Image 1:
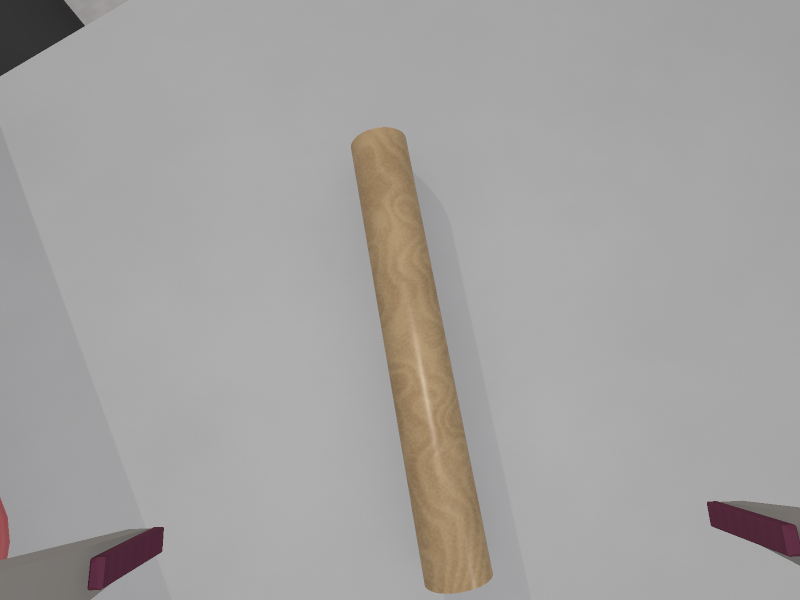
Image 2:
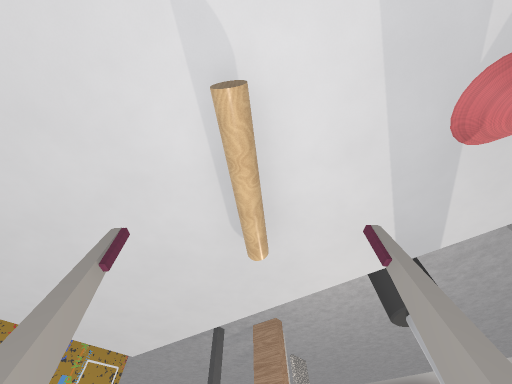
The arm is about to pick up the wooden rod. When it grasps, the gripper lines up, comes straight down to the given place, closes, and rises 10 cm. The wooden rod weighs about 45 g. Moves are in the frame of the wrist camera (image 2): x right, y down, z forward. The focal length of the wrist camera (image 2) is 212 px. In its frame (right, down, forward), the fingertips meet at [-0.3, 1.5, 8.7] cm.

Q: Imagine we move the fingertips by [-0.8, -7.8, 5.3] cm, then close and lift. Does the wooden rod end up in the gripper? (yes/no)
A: yes

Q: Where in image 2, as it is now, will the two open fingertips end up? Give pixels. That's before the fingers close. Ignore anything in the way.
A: [165, 96] and [311, 97]

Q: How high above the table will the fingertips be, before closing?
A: 1.0 cm
